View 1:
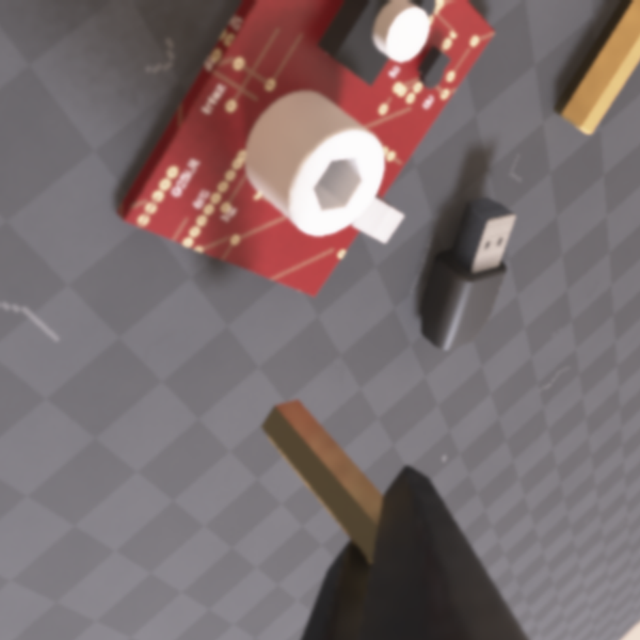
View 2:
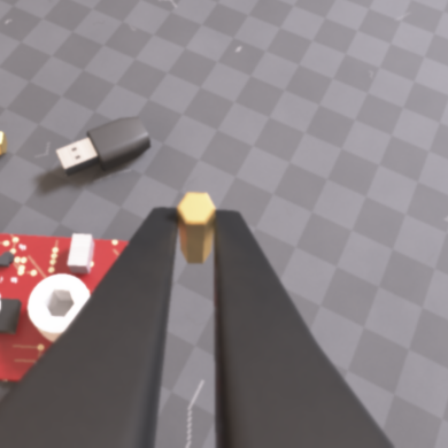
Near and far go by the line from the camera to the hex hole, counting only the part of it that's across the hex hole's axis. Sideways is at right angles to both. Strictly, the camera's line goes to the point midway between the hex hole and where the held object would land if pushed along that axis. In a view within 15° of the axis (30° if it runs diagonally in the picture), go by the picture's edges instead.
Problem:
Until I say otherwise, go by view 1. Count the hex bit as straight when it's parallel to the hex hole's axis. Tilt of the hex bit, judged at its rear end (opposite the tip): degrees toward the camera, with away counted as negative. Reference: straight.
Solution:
7°
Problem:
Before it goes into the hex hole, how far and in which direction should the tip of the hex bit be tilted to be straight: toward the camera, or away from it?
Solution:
7° toward the camera
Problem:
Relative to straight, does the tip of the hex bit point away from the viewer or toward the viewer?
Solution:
away
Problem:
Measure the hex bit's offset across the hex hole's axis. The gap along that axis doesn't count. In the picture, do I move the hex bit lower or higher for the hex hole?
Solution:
Move it higher in the picture.
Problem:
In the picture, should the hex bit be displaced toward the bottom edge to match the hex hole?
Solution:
No
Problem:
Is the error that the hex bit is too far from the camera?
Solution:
Yes
